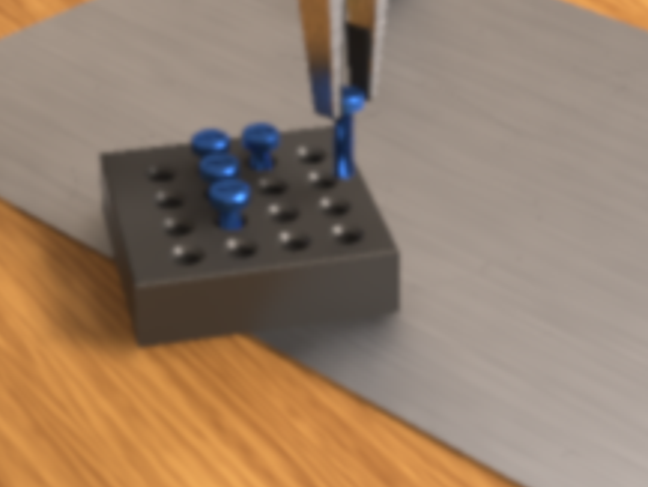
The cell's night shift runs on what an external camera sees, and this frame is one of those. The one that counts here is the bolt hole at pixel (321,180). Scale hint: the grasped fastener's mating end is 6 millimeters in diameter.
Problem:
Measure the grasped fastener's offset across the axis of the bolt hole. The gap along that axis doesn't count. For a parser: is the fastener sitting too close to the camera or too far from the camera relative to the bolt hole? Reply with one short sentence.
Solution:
It is too close to the camera.
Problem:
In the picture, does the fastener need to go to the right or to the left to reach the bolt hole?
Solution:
It needs to go to the left.
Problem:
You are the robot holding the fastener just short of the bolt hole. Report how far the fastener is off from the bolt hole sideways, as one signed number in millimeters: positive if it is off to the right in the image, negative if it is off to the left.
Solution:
+6.3 mm
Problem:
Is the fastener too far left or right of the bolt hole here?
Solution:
right
